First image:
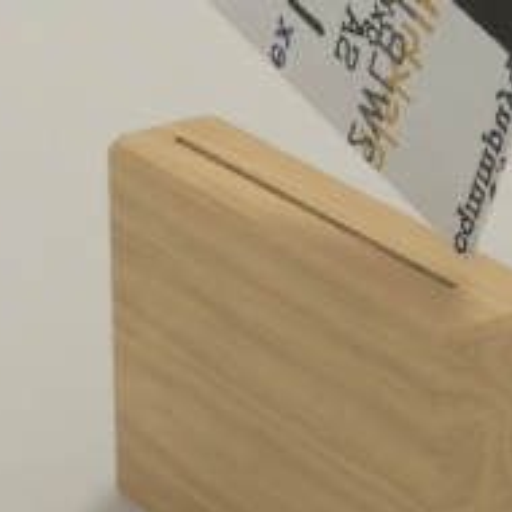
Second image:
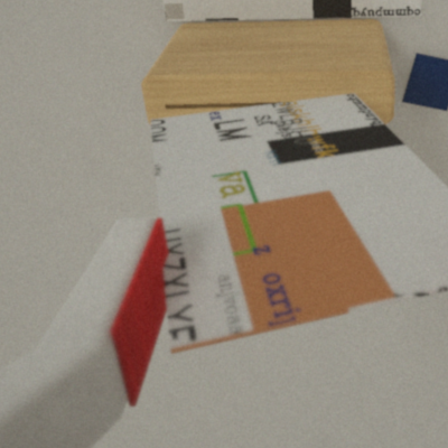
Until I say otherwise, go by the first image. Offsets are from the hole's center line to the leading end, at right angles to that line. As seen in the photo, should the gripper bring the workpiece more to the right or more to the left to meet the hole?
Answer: It should bring it more to the left.

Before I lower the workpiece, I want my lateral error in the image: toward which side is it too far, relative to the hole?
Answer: The right.

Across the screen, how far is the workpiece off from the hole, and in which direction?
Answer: 2.6 mm to the right

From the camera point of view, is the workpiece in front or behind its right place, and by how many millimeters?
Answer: Behind, 2.5 mm

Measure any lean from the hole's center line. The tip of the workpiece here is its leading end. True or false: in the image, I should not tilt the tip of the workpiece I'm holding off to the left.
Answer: True

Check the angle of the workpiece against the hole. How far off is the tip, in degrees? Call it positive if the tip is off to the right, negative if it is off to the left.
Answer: -12.9°

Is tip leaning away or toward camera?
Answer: away

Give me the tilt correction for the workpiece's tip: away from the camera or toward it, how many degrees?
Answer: Toward the camera, 11.2°
